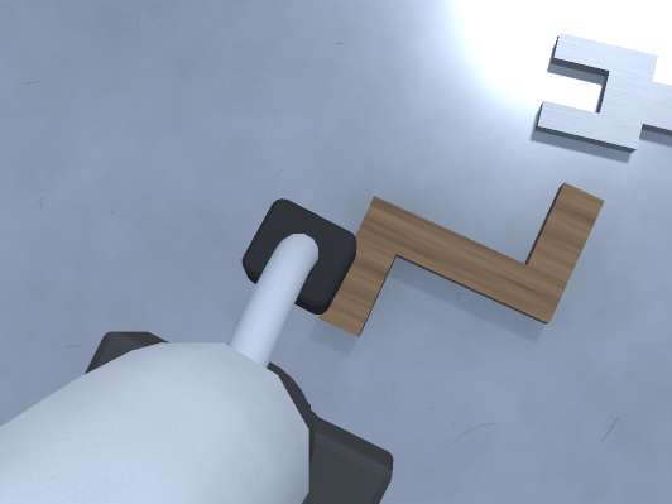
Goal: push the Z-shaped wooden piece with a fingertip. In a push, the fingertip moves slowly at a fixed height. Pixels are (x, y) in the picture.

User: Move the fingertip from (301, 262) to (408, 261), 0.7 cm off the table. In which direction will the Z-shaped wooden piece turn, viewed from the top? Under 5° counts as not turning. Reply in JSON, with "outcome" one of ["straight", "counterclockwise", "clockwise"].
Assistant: {"outcome": "straight"}

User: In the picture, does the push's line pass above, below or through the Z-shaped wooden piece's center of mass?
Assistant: Through it

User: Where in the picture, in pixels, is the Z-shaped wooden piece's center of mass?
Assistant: (460, 260)

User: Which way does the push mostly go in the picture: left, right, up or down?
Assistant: right
